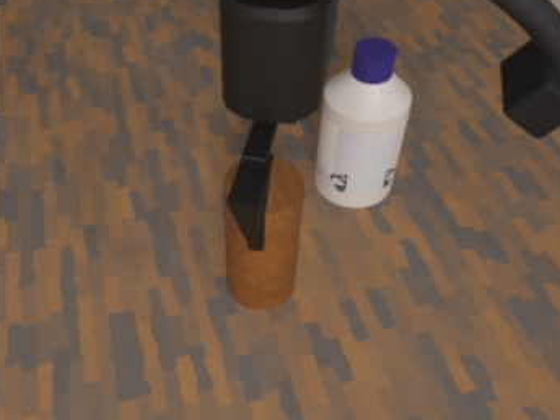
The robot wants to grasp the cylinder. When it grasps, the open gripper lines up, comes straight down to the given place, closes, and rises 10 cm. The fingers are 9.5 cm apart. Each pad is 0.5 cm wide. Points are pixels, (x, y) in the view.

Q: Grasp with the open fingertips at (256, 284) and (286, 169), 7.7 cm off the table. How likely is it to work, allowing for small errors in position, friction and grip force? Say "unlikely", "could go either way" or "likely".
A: could go either way
